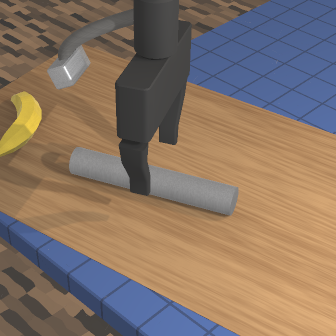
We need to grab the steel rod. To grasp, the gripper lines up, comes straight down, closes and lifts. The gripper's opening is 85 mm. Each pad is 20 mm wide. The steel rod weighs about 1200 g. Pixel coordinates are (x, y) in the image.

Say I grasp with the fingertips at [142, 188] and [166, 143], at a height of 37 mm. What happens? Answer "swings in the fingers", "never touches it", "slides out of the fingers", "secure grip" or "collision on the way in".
never touches it
